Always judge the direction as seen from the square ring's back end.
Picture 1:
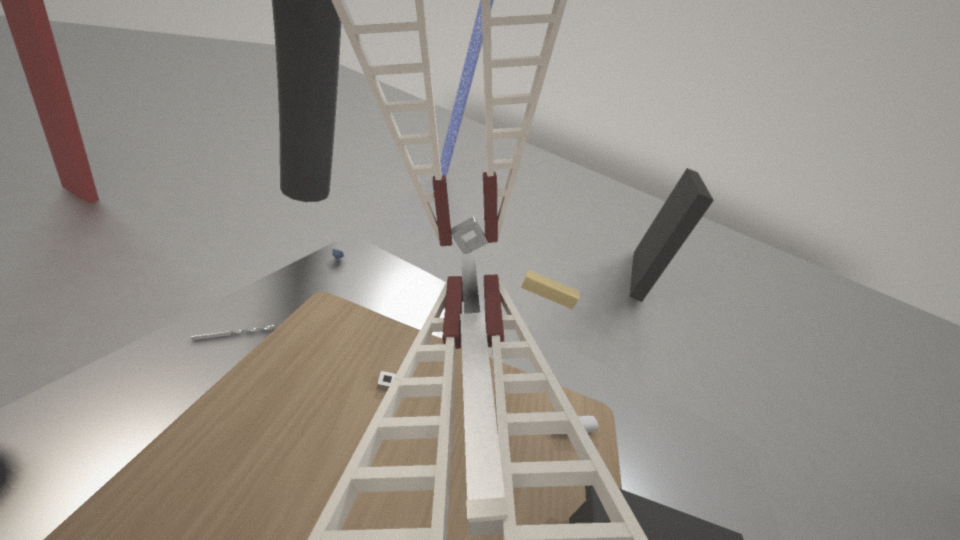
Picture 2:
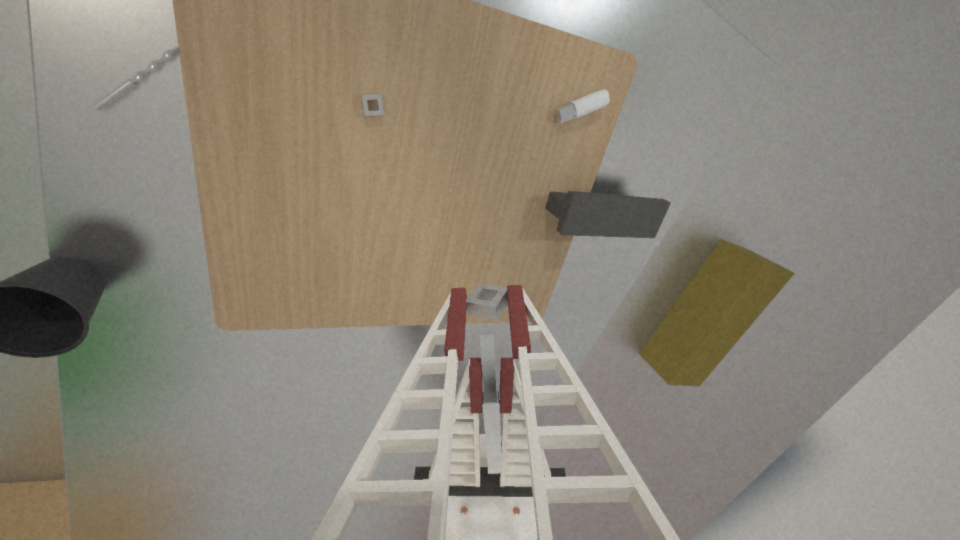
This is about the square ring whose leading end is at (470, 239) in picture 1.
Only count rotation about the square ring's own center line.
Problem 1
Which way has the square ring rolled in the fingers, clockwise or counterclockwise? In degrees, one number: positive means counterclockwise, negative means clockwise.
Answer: -25
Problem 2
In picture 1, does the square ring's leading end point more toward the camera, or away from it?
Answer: Toward
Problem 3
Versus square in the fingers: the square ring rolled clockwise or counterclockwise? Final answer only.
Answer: Clockwise
